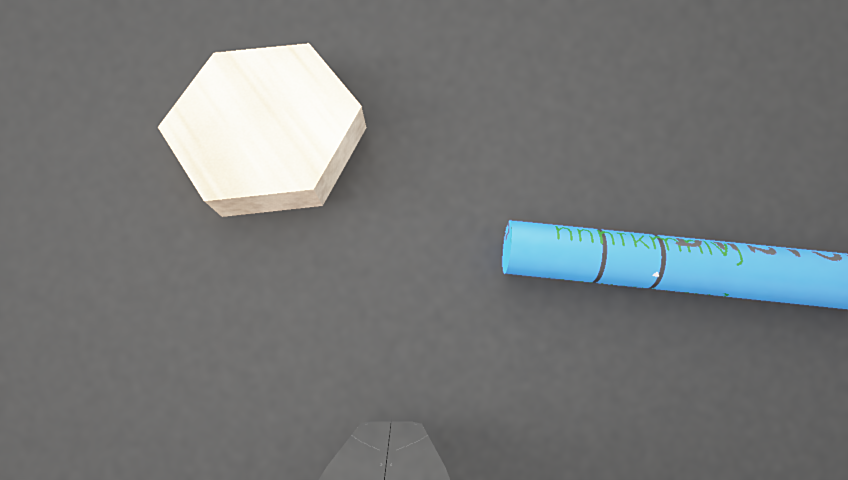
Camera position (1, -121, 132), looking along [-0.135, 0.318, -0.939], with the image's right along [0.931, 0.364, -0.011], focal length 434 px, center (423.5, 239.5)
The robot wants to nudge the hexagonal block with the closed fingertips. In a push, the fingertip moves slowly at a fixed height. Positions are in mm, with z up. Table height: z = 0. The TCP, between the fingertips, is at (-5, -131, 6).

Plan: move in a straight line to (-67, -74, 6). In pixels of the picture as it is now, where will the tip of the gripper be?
(286, 177)

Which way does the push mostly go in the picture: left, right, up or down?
up

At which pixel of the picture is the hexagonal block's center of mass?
(266, 127)

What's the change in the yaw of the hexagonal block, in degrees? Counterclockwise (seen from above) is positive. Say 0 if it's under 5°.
0
